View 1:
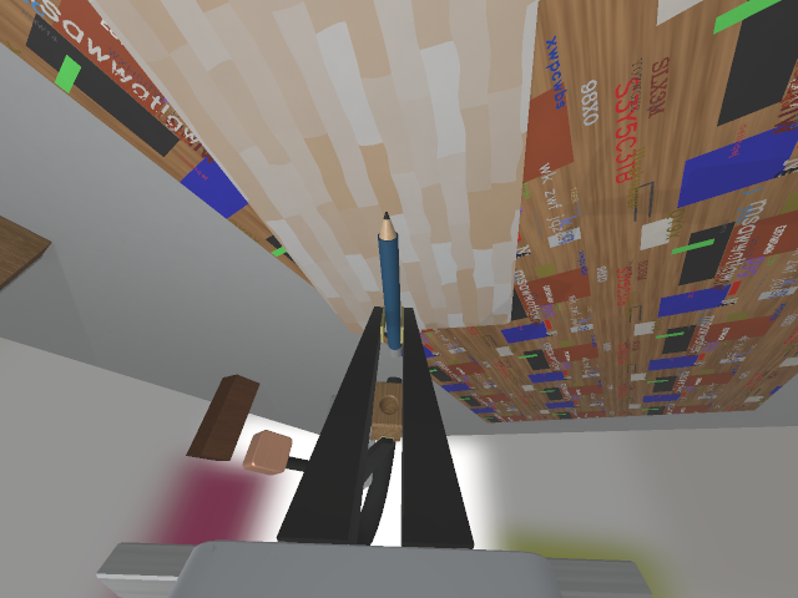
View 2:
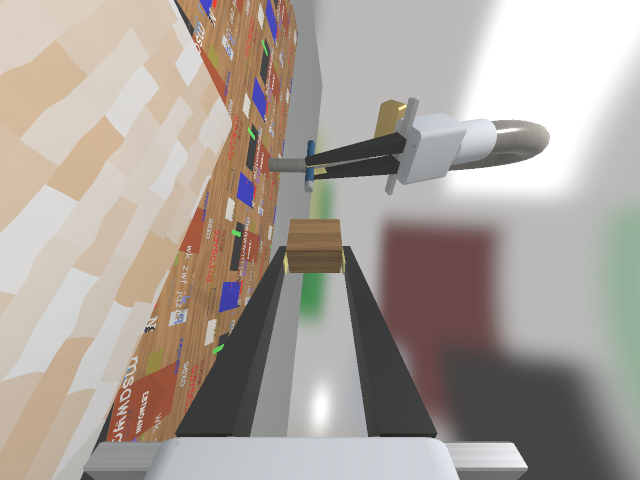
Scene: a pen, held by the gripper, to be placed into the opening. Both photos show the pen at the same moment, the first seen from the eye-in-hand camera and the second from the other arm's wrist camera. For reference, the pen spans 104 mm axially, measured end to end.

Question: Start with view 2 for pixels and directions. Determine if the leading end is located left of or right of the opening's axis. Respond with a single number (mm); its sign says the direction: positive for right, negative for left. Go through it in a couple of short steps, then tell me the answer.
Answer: Leading end at [308, 189], opening at [317, 230]
Gap along the axis ≈ 61.1 mm
Pushed straight in, it lands at [306, 230]
Its miss has a component of 11.4 px left
Scale that way ≈ 1.23 px/mm
Offset = 11.4 / 1.23 = 9.3 mm
Answer: -9.3
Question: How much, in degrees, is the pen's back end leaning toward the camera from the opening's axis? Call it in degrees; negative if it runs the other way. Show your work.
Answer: Leading end at [308, 189]
50 mm back along its center line: [310, 162]
If it were straight, that would be at [310, 166]
The difference has a component of 4.7 px toward the camera
At about 0.82 px/mm, that's 4.7 / 0.82 = 5.7 mm
Its back end leans asin(5.7 / 50) = 7° that way, so its leading end points away from the camera
Answer: 7
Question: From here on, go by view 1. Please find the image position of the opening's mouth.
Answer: [389, 404]
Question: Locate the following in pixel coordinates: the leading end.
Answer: [395, 353]
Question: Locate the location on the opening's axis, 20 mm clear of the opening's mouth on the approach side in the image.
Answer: [390, 393]
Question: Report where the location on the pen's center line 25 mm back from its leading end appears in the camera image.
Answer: [394, 330]
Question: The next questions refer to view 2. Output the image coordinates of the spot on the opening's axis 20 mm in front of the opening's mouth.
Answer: [317, 214]
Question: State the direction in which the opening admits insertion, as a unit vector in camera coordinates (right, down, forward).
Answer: [0.00, 0.70, -0.71]
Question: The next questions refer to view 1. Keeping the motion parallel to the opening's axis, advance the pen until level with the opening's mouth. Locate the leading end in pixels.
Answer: [390, 393]
